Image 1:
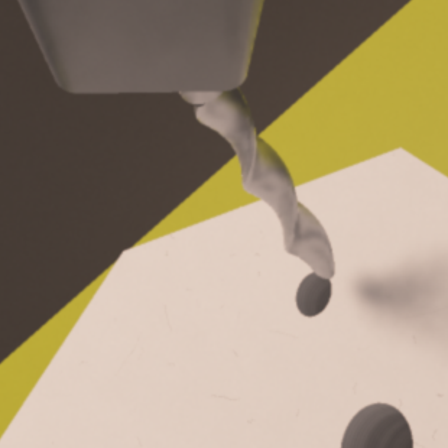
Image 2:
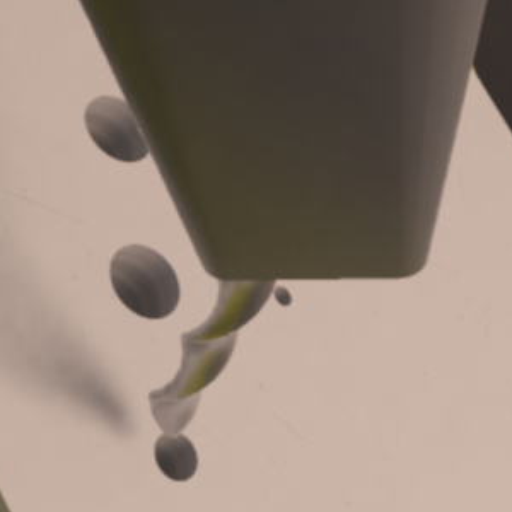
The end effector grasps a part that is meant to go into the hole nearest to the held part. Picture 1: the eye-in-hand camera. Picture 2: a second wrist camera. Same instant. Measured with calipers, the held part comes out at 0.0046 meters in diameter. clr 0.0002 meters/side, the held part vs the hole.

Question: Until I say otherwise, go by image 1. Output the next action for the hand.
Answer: Tilt the part's tail end 16 deg toward the bottom of the picture and 13 deg to the far side, pivoting on its leading end. Shift the part 3.1 mm toward the bottom of the picture and 4.0 mm to the far side. Then guide it straight in.
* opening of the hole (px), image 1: (313, 293)
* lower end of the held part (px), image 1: (319, 263)
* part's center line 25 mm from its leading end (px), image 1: (232, 125)
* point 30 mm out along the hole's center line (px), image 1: (116, 190)
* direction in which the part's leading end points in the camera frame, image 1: [0.37, 0.68, 0.63]
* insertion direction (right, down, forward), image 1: [0.66, 0.50, 0.55]
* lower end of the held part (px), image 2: (164, 415)
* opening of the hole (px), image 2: (176, 456)
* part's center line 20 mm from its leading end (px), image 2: (224, 314)
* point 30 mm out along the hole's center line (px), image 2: (383, 322)
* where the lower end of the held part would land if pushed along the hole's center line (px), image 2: (131, 438)
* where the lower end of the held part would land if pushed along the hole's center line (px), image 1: (350, 280)
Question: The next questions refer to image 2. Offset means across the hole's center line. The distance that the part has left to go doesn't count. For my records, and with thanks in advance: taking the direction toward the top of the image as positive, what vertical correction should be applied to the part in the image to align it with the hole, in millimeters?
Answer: -3.7 mm
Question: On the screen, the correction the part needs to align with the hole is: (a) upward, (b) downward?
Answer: (b) downward
